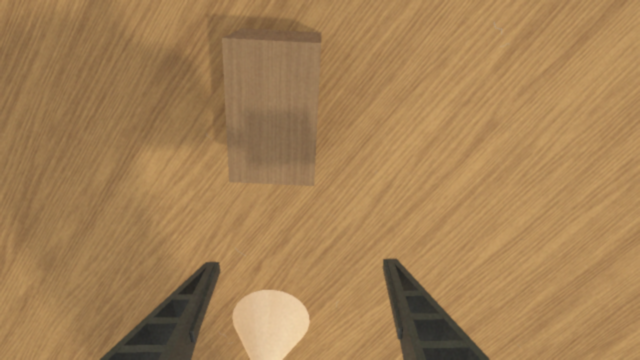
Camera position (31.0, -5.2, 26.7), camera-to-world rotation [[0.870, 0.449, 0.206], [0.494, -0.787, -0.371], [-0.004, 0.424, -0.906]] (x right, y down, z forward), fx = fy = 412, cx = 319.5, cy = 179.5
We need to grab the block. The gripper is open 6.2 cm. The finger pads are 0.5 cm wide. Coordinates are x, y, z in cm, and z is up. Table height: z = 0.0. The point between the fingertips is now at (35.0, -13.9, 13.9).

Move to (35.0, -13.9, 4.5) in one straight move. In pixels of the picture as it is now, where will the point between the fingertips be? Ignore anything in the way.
(308, 167)

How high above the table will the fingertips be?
4.5 cm

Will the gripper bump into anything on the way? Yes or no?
Yes
